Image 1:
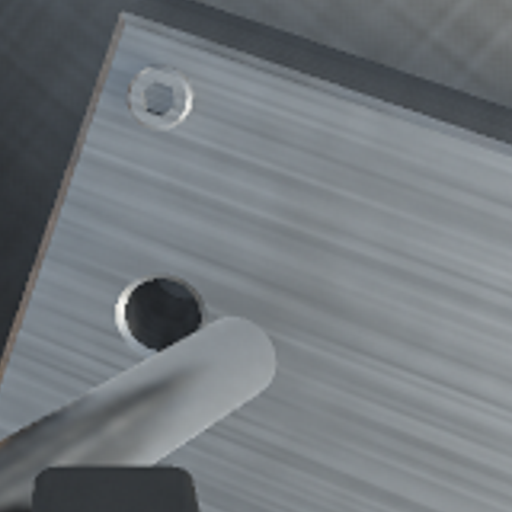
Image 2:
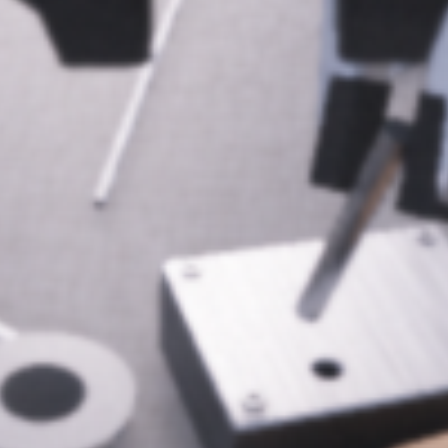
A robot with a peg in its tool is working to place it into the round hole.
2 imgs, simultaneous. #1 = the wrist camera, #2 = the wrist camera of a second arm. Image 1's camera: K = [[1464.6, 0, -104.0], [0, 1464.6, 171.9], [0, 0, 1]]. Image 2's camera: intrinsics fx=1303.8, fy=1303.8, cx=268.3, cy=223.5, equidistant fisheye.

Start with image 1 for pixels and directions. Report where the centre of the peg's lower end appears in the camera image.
(237, 356)
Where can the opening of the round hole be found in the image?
(161, 317)
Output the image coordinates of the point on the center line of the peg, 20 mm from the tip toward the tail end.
(107, 436)
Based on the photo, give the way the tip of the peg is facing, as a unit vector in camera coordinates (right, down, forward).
[0.61, -0.17, 0.77]
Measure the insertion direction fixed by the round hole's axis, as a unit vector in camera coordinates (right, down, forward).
[0.31, -0.19, 0.93]
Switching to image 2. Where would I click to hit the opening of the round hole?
(327, 368)
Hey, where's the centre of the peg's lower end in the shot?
(308, 311)
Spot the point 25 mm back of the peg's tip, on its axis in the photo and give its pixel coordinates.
(347, 235)
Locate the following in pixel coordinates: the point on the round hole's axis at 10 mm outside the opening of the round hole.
(332, 330)
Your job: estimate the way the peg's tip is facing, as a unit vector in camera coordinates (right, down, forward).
[-0.27, 0.61, 0.74]
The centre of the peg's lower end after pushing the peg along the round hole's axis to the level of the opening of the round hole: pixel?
(303, 350)
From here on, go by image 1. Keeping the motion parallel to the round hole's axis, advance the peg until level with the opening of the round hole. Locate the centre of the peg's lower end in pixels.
(248, 318)
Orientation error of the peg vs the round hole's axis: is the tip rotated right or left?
right
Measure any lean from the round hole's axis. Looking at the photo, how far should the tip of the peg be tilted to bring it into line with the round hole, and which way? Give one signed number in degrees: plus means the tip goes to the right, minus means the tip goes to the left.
-18.5°
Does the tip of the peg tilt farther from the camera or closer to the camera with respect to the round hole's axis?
closer
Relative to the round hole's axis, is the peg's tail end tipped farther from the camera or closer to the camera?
farther
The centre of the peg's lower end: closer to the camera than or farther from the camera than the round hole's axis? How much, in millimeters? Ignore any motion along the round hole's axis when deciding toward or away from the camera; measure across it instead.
2.8 mm closer
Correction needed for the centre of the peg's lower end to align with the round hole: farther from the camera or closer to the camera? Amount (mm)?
2.8 mm farther
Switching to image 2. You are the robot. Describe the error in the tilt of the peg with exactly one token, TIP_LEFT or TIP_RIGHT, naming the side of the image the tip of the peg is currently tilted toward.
TIP_LEFT
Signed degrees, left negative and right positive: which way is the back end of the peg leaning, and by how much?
+13.5°
